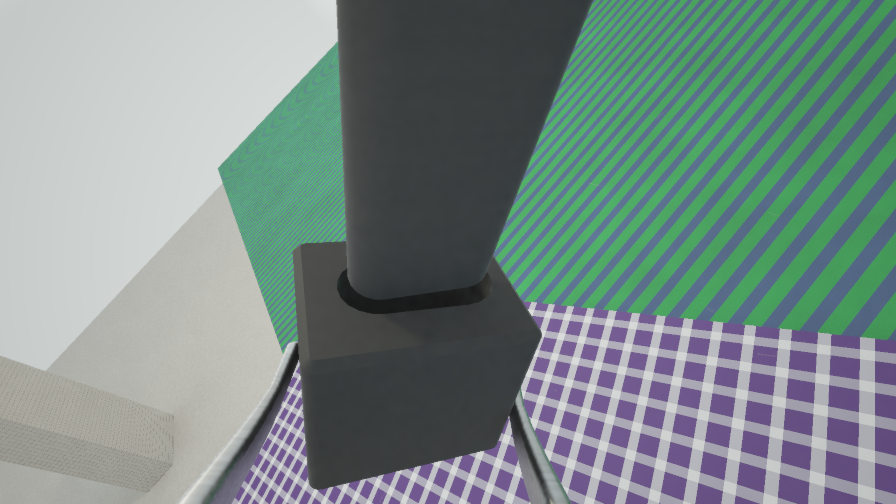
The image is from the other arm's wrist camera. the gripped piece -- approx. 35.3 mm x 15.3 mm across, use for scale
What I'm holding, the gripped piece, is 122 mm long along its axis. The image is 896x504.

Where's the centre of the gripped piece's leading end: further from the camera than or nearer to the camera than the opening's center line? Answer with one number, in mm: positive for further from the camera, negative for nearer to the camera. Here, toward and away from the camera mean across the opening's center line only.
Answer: 0.0

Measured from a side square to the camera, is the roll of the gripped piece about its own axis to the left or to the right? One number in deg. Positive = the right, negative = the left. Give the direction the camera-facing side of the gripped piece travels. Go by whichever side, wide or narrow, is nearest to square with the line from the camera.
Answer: +21

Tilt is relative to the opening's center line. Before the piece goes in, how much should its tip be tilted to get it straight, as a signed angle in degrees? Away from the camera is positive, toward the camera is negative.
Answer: -15°

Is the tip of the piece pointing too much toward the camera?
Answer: No

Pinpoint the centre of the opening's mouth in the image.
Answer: (417, 281)

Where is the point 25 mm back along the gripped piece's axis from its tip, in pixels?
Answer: (432, 195)

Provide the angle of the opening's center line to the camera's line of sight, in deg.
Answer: 50

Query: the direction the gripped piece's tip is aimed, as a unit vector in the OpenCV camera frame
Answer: [-0.16, 0.61, 0.78]

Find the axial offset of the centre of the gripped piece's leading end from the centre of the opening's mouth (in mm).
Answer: 4.6

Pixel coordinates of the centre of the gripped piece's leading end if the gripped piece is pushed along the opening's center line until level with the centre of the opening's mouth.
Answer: (417, 281)
